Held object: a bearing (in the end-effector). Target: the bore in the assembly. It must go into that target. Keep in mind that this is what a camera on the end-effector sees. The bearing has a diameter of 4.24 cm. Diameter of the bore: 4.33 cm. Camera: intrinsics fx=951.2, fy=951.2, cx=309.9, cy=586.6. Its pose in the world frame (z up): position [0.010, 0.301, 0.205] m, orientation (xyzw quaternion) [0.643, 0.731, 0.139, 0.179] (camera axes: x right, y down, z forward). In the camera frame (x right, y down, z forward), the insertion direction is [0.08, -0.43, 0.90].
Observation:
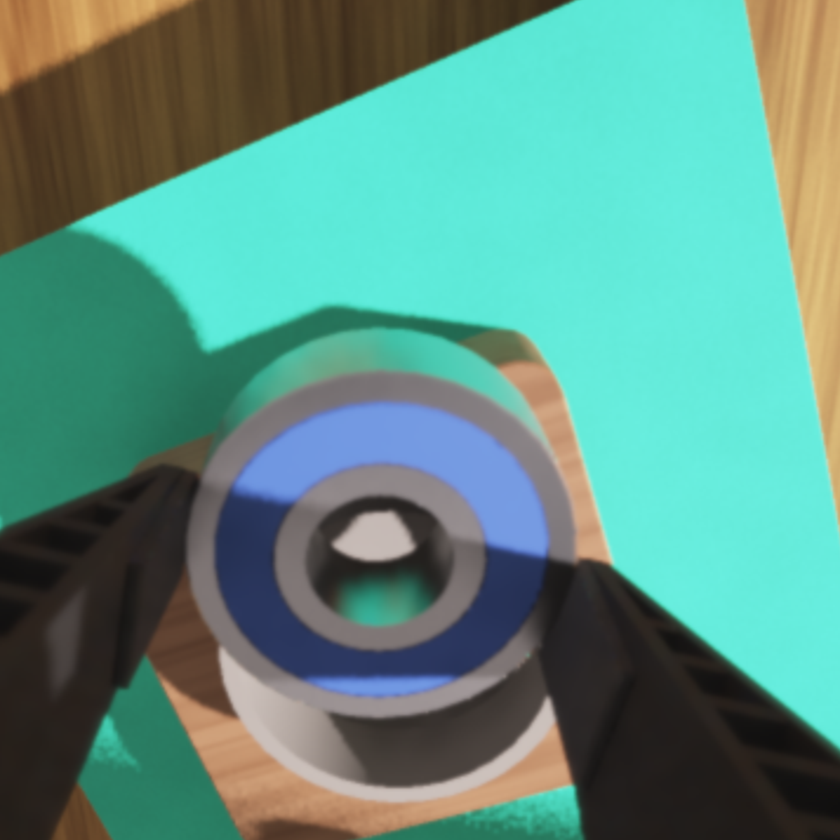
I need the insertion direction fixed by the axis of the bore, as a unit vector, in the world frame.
[0.00, 0.00, -1.00]
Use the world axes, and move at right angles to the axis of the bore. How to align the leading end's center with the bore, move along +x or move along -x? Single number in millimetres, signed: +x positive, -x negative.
23.8
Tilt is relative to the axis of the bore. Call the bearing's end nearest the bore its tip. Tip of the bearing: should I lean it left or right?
Right.
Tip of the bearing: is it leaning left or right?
Left.
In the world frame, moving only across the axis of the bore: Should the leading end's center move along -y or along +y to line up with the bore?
+y
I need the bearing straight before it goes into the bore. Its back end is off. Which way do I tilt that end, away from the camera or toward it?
Toward the camera.
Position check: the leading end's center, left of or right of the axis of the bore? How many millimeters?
2.9 mm left
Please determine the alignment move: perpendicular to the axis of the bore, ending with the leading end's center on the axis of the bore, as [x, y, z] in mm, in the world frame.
[23.8, 5.8, 0.0]
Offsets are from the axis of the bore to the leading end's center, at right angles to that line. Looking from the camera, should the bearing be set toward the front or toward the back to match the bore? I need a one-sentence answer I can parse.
It should be set toward the back.
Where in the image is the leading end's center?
[376, 502]
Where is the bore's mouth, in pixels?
[394, 660]
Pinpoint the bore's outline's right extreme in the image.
[555, 665]
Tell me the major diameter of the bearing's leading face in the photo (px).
348
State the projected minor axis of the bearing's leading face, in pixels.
316
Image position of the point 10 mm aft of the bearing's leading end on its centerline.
[378, 539]
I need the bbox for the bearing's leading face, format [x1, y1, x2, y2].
[203, 328, 550, 646]
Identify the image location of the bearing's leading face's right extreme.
[551, 502]
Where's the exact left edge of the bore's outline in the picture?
[237, 655]
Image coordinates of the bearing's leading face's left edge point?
[204, 501]
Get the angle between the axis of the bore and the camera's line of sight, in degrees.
30
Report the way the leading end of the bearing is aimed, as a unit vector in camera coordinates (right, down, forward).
[0.04, -0.50, 0.86]
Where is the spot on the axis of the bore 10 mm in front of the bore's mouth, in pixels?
[394, 699]
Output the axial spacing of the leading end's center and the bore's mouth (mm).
3.7
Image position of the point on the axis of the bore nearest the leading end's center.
[394, 674]
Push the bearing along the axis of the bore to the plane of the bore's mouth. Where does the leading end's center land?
[377, 491]
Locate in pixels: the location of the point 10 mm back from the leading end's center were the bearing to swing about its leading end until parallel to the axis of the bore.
[374, 533]
